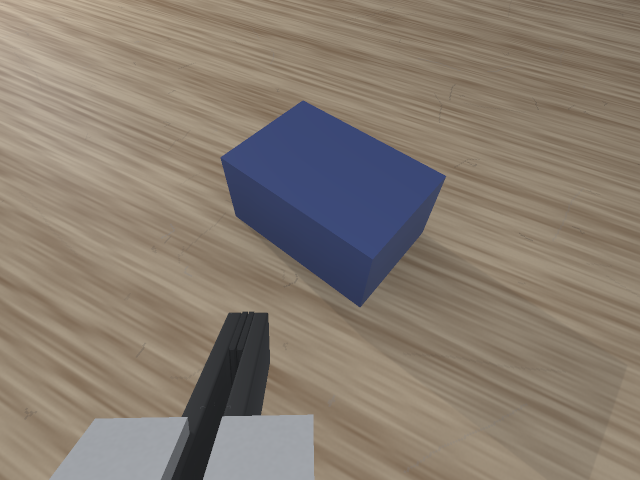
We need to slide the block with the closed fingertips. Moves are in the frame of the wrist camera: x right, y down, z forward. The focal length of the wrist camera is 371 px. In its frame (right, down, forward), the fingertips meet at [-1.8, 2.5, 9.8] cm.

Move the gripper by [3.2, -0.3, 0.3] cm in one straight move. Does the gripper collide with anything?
No

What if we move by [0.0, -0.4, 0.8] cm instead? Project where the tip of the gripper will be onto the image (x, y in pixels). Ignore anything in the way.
[255, 314]

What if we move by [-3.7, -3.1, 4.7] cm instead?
[177, 224]

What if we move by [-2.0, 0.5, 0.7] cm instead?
[182, 348]
